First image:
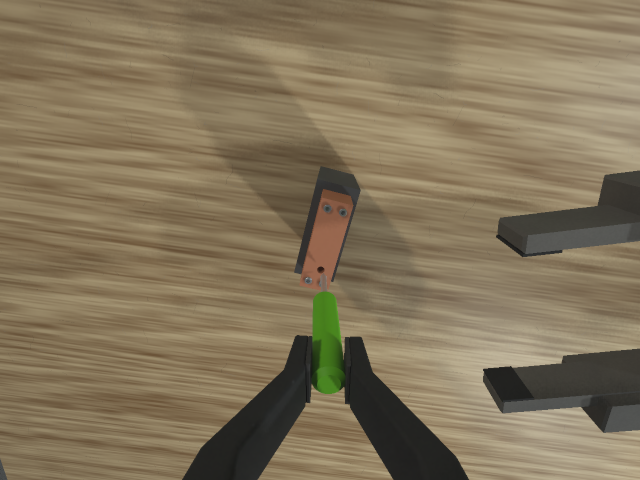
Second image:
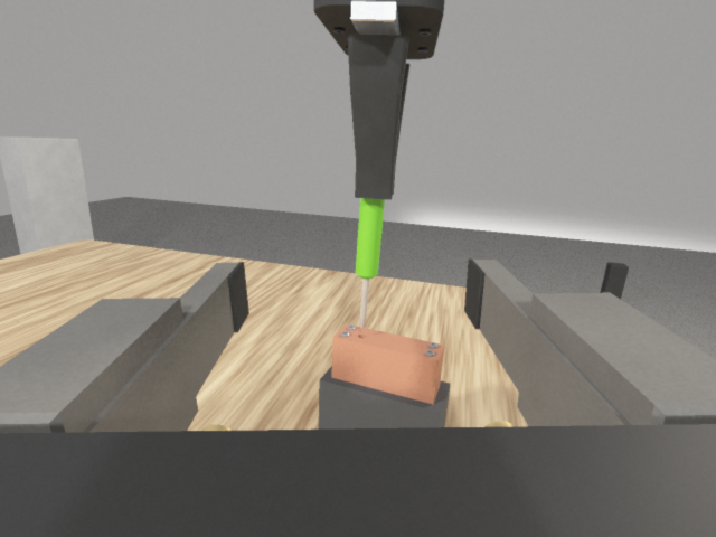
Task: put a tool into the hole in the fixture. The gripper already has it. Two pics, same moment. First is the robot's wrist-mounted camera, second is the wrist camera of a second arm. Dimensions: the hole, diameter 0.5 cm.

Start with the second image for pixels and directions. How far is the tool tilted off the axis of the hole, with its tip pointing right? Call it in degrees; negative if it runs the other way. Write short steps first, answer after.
Tip at [361, 330]
50 mm back along its center line: [368, 247]
If it were straight, that would be at [366, 246]
The difference has a component of 2.2 px right
At about 1.87 px/mm, that's 2.2 / 1.87 = 1.2 mm
Its back end leans asin(1.2 / 50) = 1° that way, so its tip points left
Answer: -1
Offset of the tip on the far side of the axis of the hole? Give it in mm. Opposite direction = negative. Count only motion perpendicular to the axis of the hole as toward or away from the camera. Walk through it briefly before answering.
The second image: tip at [361, 330], hole at [362, 336]
The first image: tip at [323, 273], hole at [320, 269]
Let g be the gap along the axis, d the offset away from the second image's camera, and s the offset to the right in the second image
s ≈ -0.2 mm
In the second image it looks 3.3 mm out along the axis: 0.89 g + 0.46 d = 3.3
In the first image it looks 1.7 mm across the axis (right is positive): -0.99 d - 0.16 s = 1.7
Solving: g = 4.6 mm, d = -1.7 mm
Answer: -1.7
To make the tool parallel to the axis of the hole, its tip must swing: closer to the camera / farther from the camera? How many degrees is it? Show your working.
If it were straight, the tool would be seen about 64° from end-on
It's seen about 61° from end-on
Its back end leans 64 - 61 = 3° closer to the camera, so its tip points farther from the camera
Answer: Closer, 3 deg
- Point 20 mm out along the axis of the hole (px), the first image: [319, 284]
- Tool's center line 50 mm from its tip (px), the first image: [325, 317]
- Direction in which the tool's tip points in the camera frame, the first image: [-0.01, -0.32, 0.95]
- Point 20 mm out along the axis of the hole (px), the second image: [363, 304]
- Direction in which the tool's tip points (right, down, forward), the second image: [-0.07, 0.93, 0.35]
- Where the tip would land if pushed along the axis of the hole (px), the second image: [361, 337]
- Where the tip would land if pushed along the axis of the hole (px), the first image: [323, 270]
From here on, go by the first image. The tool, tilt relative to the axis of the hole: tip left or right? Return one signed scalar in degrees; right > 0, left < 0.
-3
